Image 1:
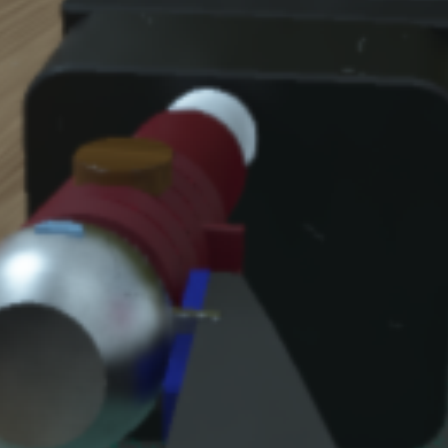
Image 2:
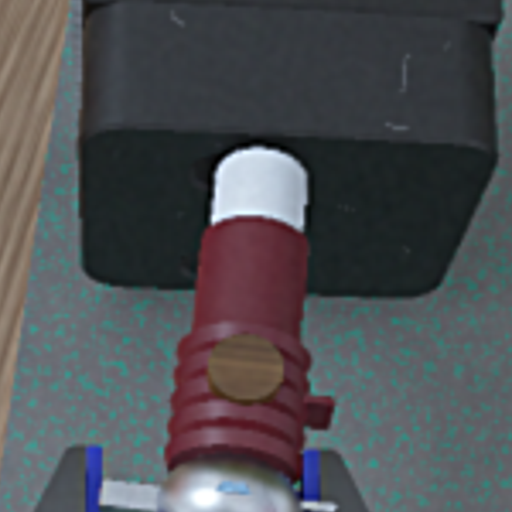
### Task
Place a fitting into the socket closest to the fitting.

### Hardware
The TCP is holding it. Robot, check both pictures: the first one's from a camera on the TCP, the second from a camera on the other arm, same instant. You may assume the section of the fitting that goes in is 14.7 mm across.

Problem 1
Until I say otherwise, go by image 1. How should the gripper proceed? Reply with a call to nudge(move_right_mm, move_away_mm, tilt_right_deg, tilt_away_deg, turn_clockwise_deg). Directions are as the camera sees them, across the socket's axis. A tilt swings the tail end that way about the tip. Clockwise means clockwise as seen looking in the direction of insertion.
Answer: nudge(-1.8, 7.4, 7, 7, 0)
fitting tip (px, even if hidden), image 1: (210, 135)
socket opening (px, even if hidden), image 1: (188, 163)
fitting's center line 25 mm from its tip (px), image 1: (164, 196)
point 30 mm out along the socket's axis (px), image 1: (148, 278)
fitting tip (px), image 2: (262, 174)
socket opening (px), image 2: (236, 174)
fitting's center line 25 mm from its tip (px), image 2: (249, 304)
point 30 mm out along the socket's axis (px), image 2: (233, 342)
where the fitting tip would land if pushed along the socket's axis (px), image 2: (262, 158)
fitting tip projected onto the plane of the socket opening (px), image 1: (213, 126)
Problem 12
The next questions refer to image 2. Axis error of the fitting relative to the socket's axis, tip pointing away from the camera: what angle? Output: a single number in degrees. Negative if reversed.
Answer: 10
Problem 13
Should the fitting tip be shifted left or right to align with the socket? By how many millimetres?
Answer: 4 mm left
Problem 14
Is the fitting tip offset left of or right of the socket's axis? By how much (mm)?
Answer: 4 mm right
